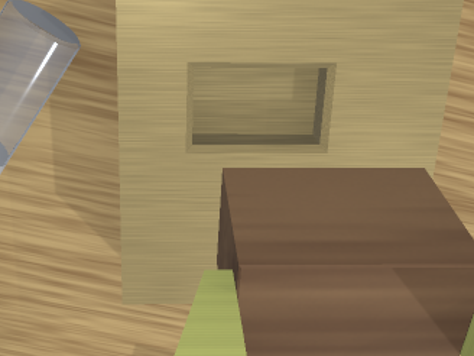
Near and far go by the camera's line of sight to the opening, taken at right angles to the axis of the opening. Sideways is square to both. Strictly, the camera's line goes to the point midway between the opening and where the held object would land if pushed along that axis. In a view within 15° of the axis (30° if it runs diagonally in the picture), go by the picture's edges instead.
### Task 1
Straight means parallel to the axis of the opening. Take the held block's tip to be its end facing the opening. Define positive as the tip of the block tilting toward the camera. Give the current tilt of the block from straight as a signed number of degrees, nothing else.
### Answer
8
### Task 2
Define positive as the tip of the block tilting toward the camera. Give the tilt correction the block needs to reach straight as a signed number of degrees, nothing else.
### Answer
-8
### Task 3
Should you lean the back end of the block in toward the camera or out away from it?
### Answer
toward
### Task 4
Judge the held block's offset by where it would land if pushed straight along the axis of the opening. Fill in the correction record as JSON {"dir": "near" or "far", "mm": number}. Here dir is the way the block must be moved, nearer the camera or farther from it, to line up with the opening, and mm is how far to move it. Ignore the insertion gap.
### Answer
{"dir": "far", "mm": 1.7}
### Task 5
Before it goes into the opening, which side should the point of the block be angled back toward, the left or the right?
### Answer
It should be angled back toward the left.
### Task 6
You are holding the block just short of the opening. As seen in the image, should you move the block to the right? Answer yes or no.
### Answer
No
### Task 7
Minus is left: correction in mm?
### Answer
-0.8 mm
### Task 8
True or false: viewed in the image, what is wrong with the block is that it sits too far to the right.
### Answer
True
